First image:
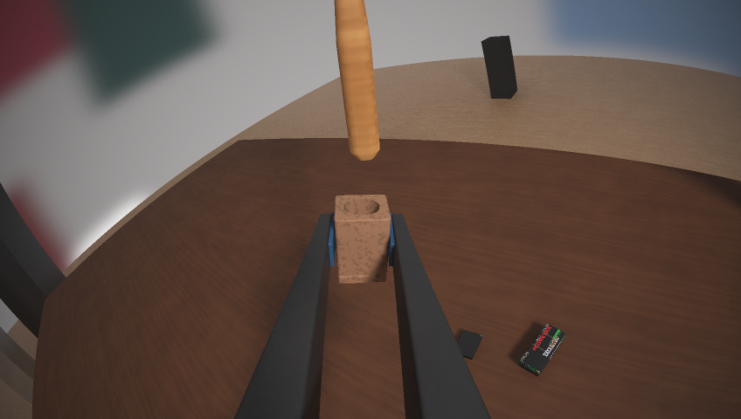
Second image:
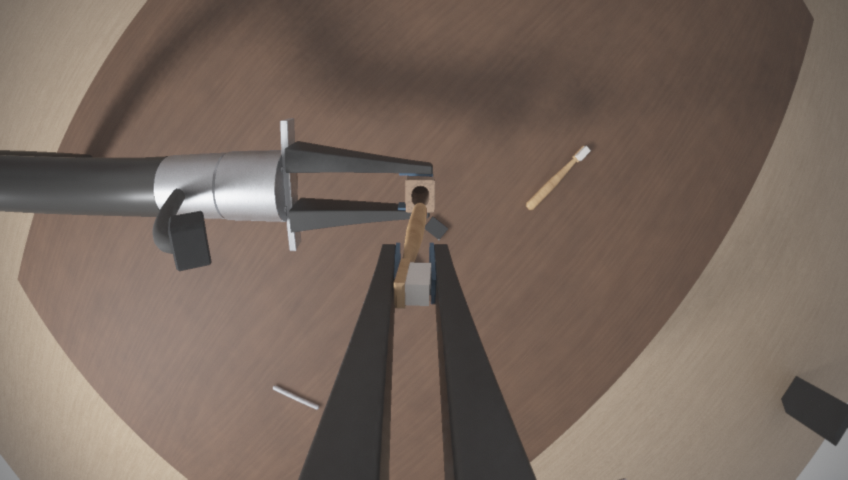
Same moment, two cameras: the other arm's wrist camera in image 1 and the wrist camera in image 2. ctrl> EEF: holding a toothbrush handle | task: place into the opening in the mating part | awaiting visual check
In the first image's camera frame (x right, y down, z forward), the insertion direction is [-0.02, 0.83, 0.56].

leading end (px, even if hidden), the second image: (420, 210)

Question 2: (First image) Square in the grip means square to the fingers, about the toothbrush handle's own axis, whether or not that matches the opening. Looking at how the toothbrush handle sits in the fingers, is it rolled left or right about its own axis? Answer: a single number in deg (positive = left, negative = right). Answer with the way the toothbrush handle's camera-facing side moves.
0
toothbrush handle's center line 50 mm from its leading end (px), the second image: (415, 232)
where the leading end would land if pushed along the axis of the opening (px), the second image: (419, 198)

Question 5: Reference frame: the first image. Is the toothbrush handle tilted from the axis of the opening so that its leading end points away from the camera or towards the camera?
away
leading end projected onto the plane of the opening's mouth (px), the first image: (365, 206)
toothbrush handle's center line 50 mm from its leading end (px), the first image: (353, 45)
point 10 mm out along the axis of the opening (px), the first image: (361, 188)
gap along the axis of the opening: 26.6 mm

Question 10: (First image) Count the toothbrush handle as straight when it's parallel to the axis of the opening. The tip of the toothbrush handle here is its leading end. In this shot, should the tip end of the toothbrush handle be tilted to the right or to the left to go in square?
It should be tilted to the left.

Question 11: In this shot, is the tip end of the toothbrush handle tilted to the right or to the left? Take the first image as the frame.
It's tilted to the right.
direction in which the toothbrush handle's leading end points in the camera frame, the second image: [0.05, -0.33, 0.94]
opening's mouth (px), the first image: (361, 206)
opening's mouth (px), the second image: (420, 196)
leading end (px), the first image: (365, 157)

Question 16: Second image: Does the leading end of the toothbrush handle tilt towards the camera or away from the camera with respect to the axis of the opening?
away

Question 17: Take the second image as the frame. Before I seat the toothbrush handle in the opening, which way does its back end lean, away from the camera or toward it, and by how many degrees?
Toward the camera, by 6 degrees.
